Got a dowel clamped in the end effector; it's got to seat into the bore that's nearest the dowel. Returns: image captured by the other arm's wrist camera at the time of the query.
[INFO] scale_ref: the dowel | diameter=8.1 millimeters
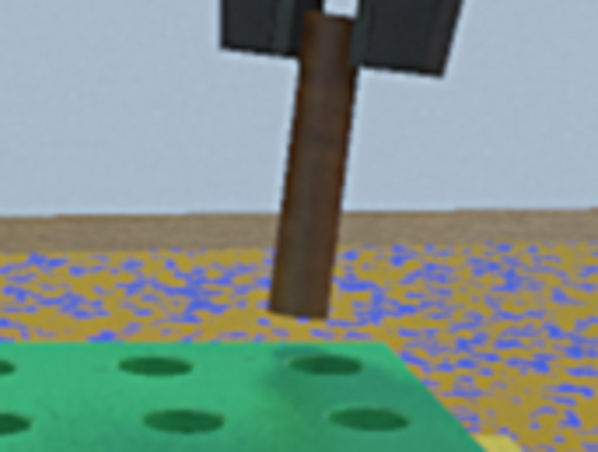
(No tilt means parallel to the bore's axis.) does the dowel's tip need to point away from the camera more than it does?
yes
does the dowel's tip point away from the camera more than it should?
no
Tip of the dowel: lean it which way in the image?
Right
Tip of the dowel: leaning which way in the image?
Left
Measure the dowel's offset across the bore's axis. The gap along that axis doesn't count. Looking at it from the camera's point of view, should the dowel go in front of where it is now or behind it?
front
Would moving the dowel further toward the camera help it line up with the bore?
Yes
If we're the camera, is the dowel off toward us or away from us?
away from us
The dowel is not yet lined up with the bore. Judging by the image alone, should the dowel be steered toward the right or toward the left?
Toward the right
